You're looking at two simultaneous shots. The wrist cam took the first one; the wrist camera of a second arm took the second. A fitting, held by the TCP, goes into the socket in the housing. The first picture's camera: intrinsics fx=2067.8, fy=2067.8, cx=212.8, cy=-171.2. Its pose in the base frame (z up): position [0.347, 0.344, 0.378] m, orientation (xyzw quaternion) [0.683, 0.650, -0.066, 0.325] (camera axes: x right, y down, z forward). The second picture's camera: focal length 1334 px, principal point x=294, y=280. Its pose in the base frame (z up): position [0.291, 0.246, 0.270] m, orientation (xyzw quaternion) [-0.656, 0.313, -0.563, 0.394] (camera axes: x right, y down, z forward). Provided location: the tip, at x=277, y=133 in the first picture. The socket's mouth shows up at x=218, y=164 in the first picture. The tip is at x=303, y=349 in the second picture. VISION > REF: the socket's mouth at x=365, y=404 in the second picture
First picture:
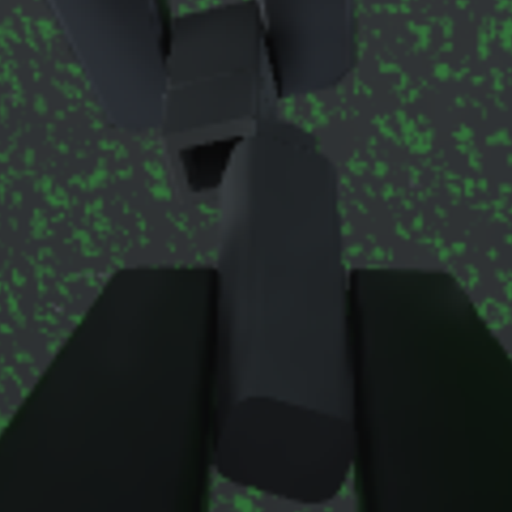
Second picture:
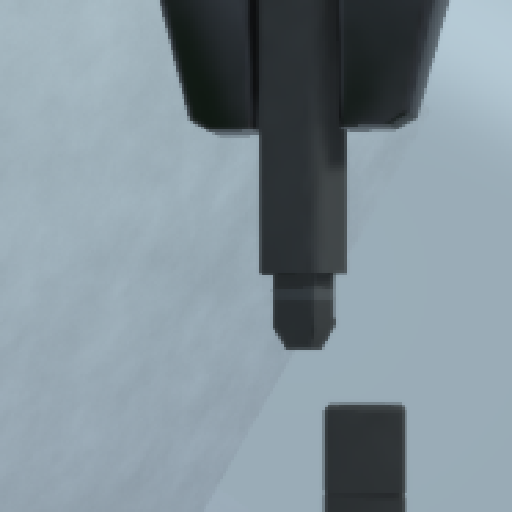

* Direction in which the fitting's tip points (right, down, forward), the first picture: [0.02, -0.34, 0.94]
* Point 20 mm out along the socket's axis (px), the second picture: x=366, y=213
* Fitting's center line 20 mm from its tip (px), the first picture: x=281, y=270
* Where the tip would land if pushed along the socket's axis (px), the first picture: x=277, y=99
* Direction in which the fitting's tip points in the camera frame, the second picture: [0.01, 1.00, -0.03]

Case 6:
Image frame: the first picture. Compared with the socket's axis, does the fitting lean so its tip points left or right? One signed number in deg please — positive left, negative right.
1

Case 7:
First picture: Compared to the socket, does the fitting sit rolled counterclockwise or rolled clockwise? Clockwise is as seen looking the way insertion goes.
Clockwise

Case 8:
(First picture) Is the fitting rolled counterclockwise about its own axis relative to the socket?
No

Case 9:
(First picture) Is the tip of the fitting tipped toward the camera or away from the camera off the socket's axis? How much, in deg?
0°
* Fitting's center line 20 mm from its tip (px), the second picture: x=302, y=152

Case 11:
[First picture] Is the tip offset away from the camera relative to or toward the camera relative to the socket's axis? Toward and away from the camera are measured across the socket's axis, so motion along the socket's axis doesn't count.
Toward

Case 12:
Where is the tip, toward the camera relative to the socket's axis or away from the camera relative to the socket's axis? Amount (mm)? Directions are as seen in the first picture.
6 mm toward

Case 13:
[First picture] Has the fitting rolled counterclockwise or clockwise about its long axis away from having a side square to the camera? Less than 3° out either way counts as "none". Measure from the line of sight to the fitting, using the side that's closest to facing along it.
Clockwise
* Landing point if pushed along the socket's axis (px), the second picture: x=303, y=406
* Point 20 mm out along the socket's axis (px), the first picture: x=209, y=298

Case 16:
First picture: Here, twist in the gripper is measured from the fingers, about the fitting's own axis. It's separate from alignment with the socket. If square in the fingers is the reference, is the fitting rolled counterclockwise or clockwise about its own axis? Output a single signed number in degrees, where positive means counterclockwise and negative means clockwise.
-19

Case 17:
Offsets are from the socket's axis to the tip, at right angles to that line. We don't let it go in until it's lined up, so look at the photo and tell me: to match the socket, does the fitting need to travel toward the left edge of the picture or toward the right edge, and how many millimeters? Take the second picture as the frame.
Toward the right edge, 6 mm

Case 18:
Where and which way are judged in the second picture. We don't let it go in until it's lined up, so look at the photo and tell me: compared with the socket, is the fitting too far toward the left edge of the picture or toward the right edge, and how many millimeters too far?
Toward the left edge, 6 mm
